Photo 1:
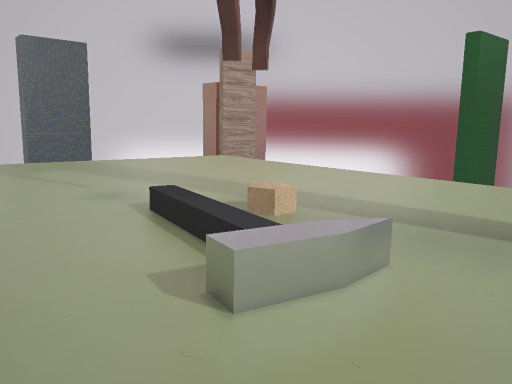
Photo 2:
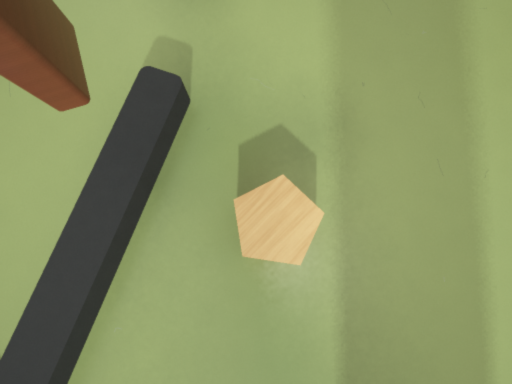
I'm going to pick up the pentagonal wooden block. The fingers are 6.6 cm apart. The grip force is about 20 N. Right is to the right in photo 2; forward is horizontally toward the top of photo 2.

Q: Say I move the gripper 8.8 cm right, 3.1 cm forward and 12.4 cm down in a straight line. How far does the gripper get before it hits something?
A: All the way
